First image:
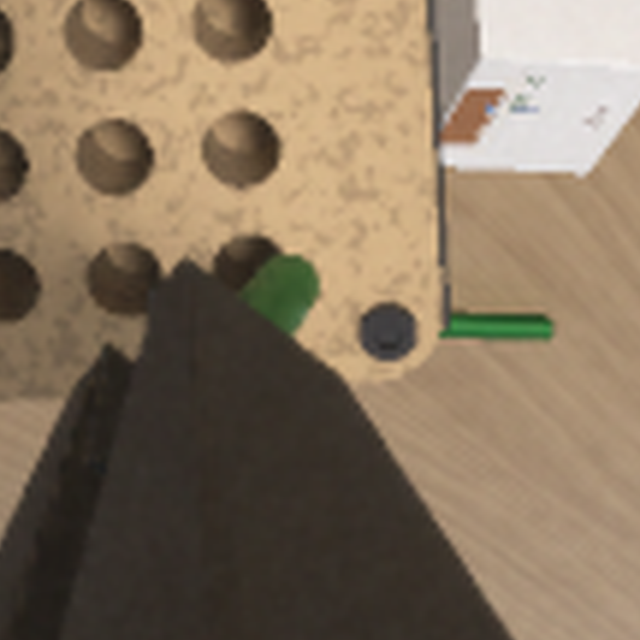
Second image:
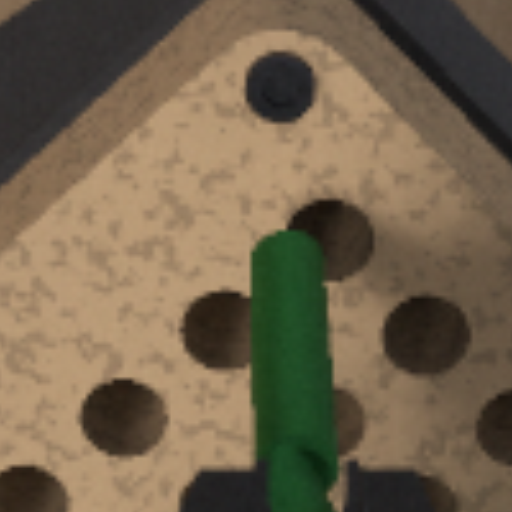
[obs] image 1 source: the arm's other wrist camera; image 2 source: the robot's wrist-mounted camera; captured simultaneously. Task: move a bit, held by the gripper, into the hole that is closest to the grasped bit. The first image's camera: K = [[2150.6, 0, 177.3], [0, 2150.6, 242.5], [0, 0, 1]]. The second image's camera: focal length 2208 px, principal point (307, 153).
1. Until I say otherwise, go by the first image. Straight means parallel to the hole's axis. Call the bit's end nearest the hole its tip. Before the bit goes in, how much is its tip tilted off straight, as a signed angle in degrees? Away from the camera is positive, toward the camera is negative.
+4°
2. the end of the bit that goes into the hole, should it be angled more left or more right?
left
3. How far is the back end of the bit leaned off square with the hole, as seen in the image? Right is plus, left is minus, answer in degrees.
-8°
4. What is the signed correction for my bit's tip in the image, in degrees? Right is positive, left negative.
-8°
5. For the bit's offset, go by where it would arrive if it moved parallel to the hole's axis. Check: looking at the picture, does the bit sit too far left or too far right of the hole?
Too far right
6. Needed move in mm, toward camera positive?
-1.8 mm
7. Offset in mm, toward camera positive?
1.8 mm
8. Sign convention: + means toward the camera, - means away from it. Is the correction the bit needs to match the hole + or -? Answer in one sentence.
The correction is -.
